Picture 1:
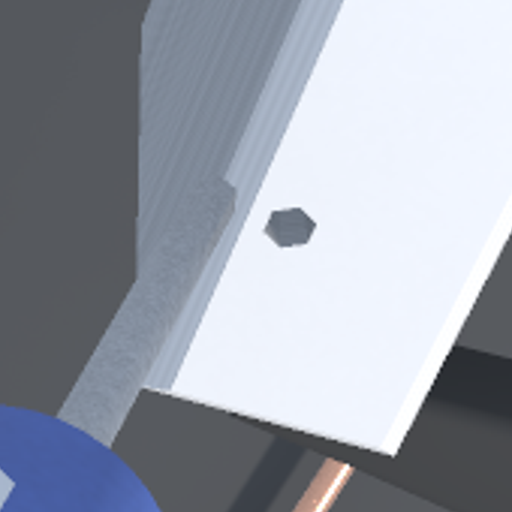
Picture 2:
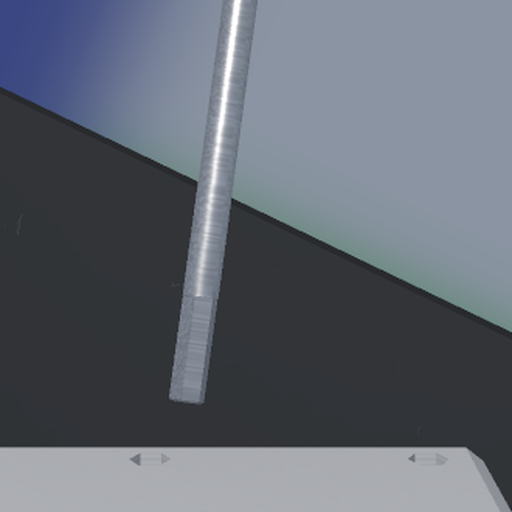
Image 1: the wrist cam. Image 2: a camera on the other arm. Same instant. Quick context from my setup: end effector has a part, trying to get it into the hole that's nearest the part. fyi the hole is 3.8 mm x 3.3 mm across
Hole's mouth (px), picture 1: (289, 227)
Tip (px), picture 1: (214, 195)
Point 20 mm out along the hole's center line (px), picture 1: (301, 417)
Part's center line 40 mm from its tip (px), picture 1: (57, 478)
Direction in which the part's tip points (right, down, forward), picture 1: [0.34, -0.33, 0.88]
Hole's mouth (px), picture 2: (149, 459)
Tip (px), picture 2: (186, 402)
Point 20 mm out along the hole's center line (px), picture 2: (148, 241)
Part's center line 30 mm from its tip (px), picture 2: (227, 95)
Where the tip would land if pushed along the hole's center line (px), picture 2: (186, 434)
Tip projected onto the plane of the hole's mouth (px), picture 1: (214, 168)
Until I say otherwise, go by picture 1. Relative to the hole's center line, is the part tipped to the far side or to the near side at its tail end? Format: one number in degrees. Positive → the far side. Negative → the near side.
-13
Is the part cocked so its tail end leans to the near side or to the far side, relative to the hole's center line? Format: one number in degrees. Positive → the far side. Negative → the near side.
-13
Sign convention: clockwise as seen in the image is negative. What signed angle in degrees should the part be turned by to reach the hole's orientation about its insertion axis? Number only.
-14
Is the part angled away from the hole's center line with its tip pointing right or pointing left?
Right
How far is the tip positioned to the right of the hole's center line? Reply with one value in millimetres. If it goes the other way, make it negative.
-5
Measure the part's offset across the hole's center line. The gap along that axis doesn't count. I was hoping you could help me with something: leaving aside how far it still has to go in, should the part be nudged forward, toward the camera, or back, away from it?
back
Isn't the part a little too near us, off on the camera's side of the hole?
Yes
